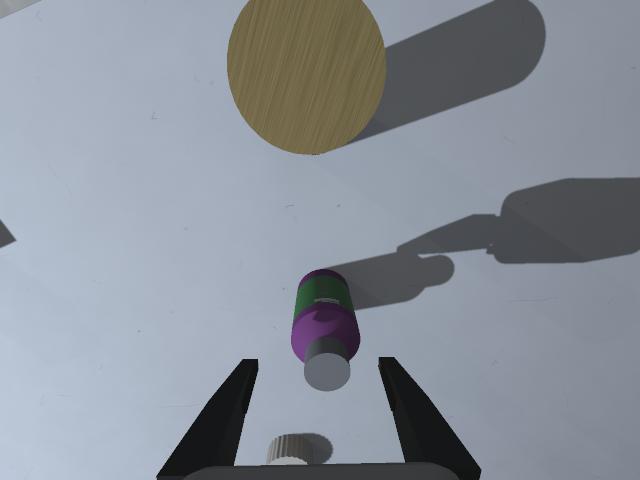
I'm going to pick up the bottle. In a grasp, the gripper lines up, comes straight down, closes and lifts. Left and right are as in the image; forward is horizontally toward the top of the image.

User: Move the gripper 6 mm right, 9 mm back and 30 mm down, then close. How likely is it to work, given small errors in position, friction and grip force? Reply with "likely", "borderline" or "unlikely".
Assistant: likely
